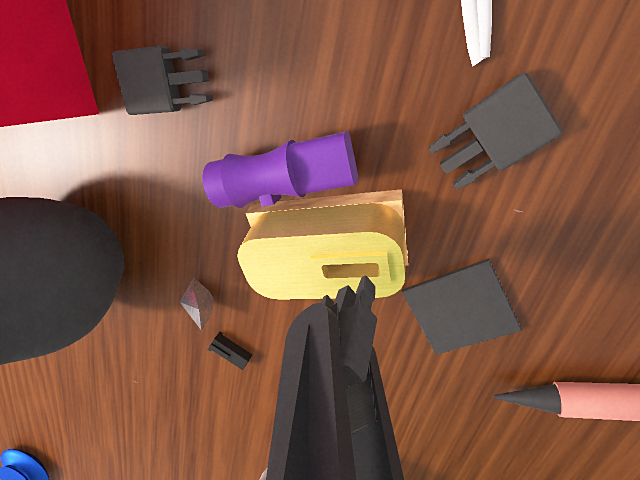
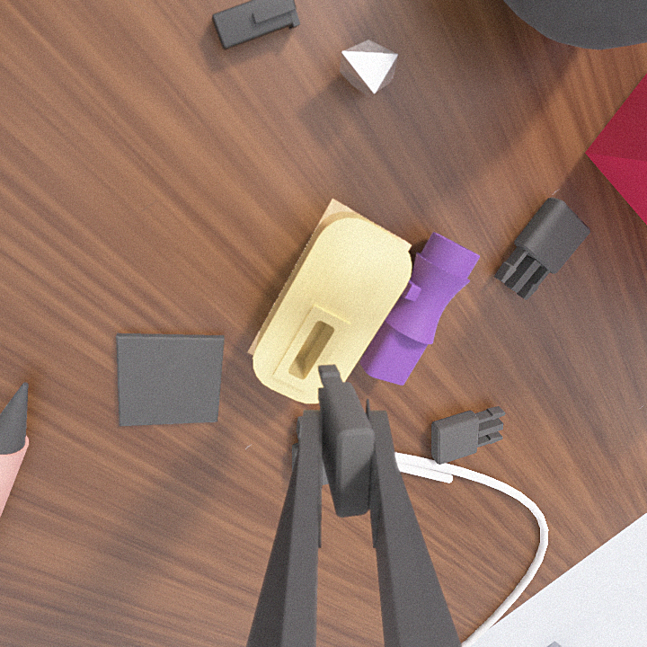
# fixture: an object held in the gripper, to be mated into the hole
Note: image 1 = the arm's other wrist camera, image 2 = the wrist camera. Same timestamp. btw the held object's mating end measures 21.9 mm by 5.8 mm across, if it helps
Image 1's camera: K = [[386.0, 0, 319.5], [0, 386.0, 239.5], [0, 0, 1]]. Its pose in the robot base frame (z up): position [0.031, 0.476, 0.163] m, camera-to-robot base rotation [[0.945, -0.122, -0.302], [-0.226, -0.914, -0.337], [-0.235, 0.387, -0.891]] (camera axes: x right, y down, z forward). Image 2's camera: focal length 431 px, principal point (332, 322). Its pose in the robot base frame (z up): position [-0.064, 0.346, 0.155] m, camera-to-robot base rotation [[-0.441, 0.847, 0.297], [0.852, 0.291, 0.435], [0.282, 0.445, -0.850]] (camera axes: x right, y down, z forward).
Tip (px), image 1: (348, 292)
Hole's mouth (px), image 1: (350, 270)
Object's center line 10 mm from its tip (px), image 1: (343, 311)
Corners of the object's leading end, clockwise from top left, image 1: (322, 296), (365, 274), (376, 287), (332, 307)
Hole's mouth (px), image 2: (310, 350)
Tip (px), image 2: (326, 392)
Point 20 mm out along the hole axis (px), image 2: (312, 376)
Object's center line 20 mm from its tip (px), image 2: (338, 428)
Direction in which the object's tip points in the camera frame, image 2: [-0.18, -0.36, 0.92]
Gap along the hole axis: 19 mm
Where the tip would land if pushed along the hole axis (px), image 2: (323, 365)
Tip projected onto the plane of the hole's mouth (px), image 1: (355, 257)

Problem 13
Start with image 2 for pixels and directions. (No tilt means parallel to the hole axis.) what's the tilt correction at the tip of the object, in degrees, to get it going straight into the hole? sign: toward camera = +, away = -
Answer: -1.6°

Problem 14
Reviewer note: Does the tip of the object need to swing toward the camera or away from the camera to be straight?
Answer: The tip needs to swing 1.6° away from the camera.

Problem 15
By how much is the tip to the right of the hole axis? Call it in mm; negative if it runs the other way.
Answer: 4

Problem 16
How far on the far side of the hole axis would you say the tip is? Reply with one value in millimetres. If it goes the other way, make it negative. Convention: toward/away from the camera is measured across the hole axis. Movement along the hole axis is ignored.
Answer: 6

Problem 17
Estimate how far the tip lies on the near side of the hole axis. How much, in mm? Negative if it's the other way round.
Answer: -6

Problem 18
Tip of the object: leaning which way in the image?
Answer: Left

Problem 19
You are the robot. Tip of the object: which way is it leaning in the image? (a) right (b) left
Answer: b

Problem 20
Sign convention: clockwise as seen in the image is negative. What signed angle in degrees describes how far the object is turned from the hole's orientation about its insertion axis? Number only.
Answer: 29.4

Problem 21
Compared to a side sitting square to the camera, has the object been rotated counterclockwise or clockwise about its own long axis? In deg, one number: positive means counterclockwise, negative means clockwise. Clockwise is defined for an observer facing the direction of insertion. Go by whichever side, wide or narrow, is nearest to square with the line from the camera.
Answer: -16.6
